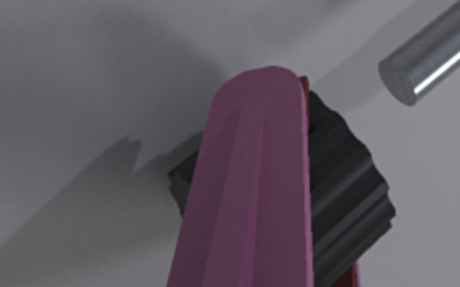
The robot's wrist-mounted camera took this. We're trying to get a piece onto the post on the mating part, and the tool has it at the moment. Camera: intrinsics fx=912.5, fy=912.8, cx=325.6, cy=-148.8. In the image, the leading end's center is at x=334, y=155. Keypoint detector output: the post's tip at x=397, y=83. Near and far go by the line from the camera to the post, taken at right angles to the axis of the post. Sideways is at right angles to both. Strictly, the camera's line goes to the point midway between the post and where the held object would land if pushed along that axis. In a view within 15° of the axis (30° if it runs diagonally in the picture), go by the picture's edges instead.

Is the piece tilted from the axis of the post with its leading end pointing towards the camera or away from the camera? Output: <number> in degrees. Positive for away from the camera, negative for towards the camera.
-0.6

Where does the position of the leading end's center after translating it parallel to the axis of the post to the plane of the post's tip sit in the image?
x=406, y=95

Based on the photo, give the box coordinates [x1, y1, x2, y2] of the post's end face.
[378, 60, 416, 106]

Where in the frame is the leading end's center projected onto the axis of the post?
x=324, y=142

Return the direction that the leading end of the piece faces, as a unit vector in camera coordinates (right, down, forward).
[0.74, -0.46, 0.49]

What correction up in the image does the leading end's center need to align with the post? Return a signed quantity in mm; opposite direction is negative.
2.4
